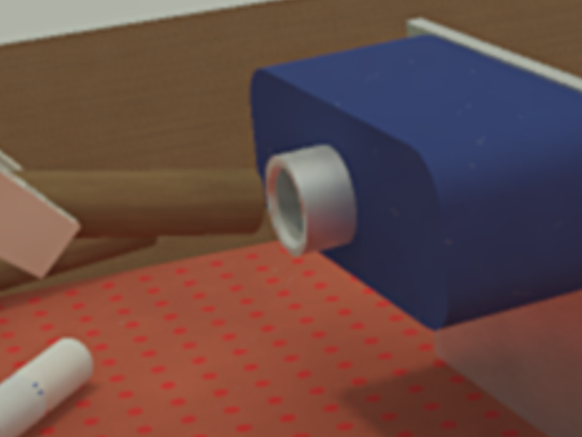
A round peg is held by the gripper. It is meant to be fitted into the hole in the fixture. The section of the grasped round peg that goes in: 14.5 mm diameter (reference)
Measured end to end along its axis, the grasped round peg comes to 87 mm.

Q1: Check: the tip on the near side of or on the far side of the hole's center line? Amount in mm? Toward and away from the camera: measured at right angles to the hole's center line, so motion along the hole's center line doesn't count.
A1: Near side, 3 mm

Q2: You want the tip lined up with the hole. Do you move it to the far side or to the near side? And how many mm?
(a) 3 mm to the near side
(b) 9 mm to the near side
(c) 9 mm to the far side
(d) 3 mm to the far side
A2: d

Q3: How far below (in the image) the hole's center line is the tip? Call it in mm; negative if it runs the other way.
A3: -3

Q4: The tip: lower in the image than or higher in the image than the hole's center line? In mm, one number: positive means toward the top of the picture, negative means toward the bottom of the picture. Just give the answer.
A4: +3

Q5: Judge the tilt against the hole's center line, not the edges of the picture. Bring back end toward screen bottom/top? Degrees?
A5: Toward screen bottom, 11.1°

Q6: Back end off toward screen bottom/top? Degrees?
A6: Toward screen top, 11.1°

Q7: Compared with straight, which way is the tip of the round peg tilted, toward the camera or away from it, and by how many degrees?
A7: Away from the camera, 5.9°

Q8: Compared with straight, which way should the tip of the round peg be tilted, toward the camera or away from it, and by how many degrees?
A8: Toward the camera, 5.9°

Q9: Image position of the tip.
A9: (251, 201)

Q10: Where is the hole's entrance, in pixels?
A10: (285, 206)

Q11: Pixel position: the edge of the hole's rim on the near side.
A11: (298, 203)

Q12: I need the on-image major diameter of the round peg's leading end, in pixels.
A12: 65 px

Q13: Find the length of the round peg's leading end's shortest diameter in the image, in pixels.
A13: 27 px

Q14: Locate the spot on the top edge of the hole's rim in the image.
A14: (277, 169)

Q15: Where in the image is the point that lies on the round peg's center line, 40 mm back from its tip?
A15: (84, 204)

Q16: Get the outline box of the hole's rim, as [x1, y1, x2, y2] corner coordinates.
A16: [270, 169, 300, 242]

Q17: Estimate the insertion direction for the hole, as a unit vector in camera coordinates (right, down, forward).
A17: [0.91, -0.16, 0.38]

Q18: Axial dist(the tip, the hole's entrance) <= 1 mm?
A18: No

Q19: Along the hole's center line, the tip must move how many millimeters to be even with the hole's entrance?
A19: 9 mm

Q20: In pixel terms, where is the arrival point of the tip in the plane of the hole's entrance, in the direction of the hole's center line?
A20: (287, 193)

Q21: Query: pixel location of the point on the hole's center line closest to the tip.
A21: (250, 214)

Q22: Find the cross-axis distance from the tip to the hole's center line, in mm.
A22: 4 mm

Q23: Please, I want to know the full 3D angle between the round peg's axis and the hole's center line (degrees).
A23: 12.5°
